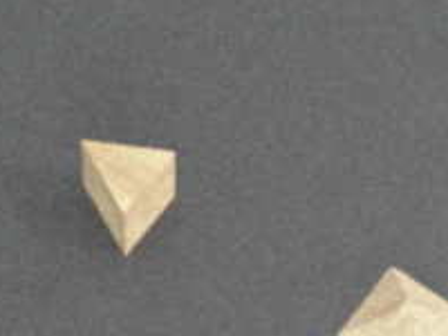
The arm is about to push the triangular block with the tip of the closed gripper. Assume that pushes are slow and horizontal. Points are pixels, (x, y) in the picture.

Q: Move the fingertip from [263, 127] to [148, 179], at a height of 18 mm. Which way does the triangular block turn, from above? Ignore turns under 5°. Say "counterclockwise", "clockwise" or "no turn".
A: clockwise
